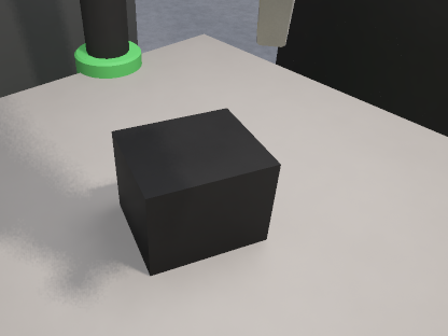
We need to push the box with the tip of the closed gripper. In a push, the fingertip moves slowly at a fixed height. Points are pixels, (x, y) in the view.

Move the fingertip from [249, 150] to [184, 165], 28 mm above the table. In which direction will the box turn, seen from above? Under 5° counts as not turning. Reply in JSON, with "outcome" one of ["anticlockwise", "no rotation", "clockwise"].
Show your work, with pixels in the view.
In the view, it goes mostly left.
The center of mass is at [191, 186]. Projected to the push's height, it's at [190, 196].
The push's line passes above the center of mass.
Pushing left, above the center of mass, turns it counterclockwise.
Answer: {"outcome": "anticlockwise"}
